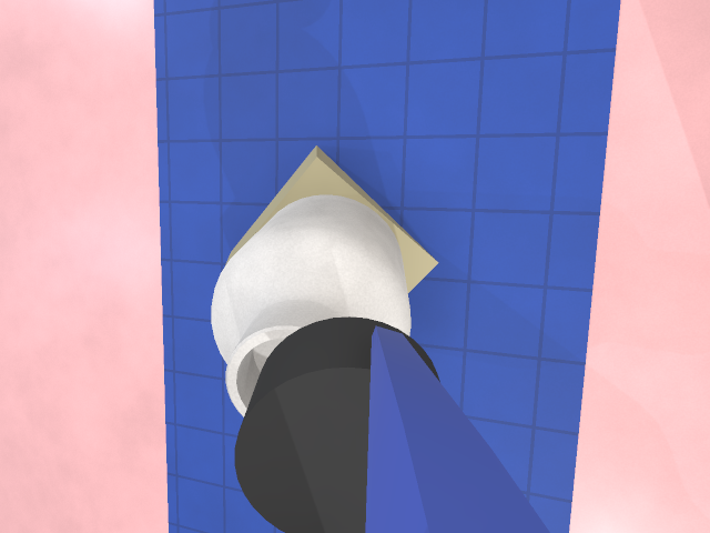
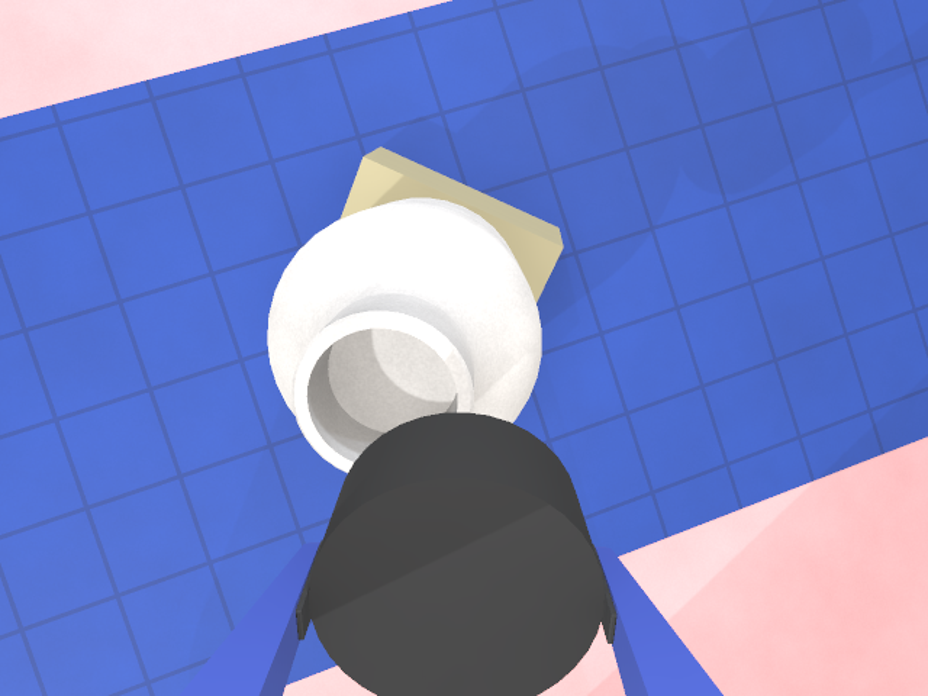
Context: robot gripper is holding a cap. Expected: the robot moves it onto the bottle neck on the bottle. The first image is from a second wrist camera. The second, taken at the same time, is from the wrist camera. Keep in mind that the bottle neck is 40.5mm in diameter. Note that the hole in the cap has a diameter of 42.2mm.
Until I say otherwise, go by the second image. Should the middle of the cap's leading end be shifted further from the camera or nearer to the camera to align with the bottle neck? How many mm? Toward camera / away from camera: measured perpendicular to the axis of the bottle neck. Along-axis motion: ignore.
Nearer, 11.5 mm
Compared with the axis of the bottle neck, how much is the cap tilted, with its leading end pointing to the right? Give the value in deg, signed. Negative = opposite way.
-1
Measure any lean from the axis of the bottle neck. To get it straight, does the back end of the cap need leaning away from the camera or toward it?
Toward the camera
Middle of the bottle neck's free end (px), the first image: (289, 386)
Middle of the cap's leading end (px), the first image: (349, 399)
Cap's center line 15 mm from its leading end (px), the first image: (348, 442)
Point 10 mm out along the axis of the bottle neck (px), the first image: (283, 406)
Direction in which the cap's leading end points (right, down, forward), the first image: [0.00, -0.33, 0.95]
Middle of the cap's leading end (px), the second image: (458, 520)
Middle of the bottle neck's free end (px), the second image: (382, 401)
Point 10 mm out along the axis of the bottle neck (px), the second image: (374, 419)
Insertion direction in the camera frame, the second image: [0.01, -0.28, 0.96]
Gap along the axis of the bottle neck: 21.9 mm
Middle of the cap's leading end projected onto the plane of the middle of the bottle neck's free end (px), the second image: (460, 464)
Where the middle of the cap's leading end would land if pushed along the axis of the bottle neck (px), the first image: (353, 353)
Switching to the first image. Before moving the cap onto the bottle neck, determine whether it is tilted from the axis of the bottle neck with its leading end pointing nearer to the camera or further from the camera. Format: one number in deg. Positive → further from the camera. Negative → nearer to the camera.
1
